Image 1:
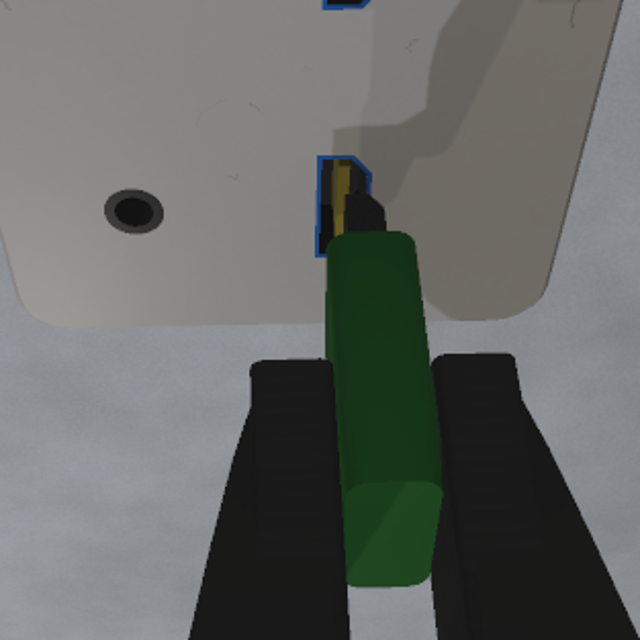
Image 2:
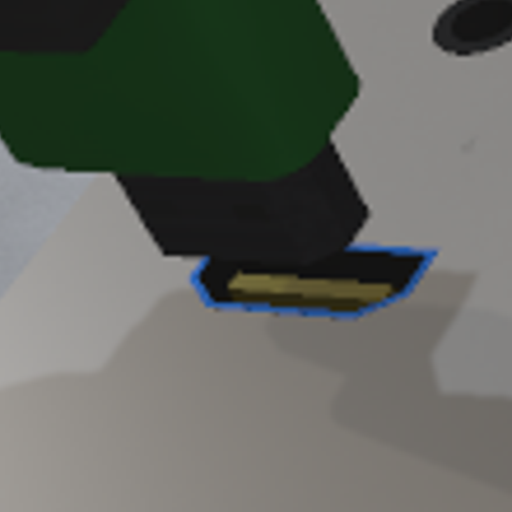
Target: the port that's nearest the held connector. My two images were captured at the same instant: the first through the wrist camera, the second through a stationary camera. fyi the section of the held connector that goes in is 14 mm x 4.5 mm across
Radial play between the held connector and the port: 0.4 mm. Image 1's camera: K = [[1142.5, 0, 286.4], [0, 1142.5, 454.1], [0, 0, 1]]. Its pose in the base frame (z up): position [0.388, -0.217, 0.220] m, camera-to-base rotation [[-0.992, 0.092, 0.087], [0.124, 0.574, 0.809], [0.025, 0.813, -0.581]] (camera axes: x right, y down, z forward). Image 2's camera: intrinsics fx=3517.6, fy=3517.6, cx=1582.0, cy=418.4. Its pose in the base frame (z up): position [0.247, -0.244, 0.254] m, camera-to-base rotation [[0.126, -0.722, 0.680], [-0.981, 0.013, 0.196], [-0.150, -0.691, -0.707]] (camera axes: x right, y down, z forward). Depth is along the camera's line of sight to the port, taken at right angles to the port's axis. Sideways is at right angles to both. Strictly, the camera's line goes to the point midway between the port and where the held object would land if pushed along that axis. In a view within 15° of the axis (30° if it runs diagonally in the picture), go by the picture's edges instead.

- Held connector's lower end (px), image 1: x=362, y=239
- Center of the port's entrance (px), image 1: x=342, y=208
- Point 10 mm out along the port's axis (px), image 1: x=347, y=269
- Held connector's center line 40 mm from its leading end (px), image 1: x=389, y=536
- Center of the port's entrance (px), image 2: x=304, y=277
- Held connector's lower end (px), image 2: x=254, y=237
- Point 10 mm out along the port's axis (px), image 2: x=236, y=156
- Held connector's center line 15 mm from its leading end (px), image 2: x=144, y=45
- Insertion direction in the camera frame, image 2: [0.15, 0.69, 0.71]
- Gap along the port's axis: 5 mm
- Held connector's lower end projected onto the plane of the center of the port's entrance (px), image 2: x=290, y=300
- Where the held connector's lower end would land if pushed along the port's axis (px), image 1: x=359, y=207
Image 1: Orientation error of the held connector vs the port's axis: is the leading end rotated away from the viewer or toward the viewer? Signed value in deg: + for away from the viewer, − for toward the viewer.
0
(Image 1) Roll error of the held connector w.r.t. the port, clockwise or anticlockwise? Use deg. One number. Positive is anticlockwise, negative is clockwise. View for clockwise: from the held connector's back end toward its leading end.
1
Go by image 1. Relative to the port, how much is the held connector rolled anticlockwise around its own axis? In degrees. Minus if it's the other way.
1
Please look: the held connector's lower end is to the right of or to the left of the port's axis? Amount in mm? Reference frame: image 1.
Right, 2 mm
